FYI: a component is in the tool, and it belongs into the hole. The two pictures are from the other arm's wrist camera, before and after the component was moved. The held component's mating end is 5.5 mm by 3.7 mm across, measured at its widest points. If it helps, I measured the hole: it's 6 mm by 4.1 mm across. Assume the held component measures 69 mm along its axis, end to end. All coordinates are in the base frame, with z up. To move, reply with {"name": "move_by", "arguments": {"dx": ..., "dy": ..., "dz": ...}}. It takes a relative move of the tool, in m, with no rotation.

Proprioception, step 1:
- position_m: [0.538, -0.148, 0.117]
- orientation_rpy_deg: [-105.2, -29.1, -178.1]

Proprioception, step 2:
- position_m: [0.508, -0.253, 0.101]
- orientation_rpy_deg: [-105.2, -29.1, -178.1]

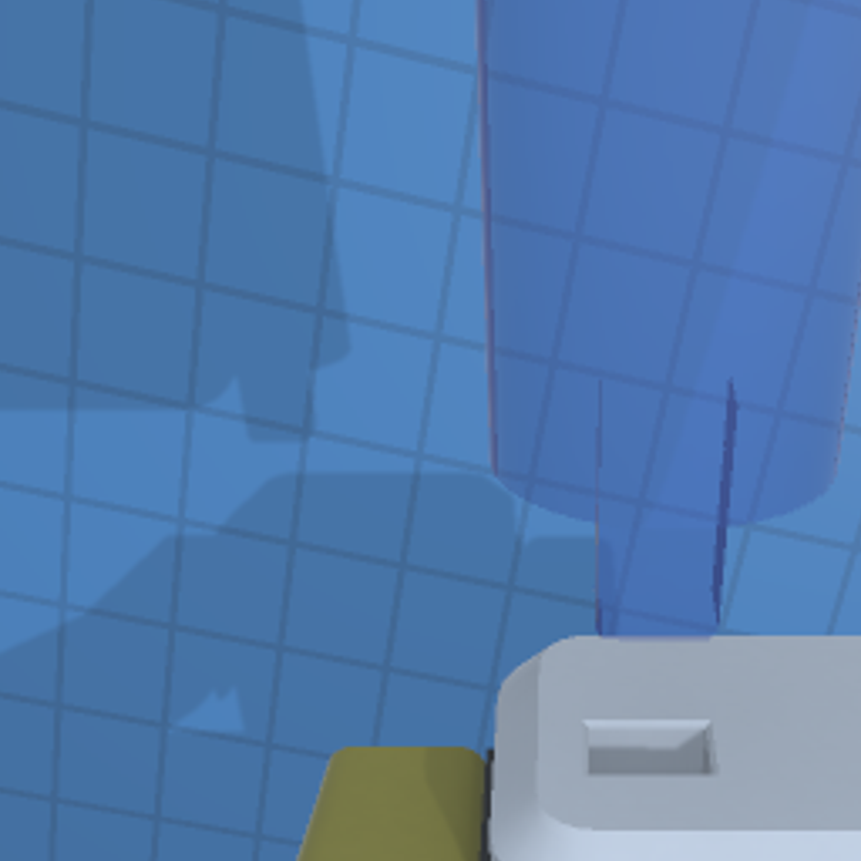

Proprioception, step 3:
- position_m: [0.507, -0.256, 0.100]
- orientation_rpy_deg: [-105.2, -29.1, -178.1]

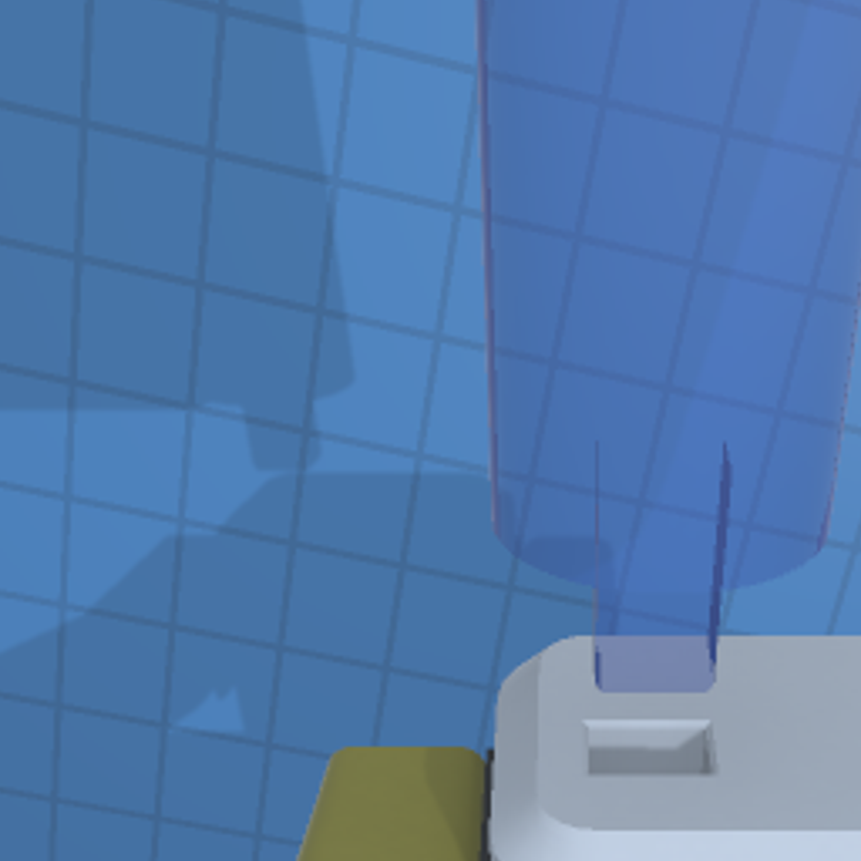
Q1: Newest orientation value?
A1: [-105.2, -29.1, -178.1]

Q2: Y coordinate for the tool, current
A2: -0.256 m

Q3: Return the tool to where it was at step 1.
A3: {"name": "move_by", "arguments": {"dx": 0.031, "dy": 0.108, "dz": 0.017}}
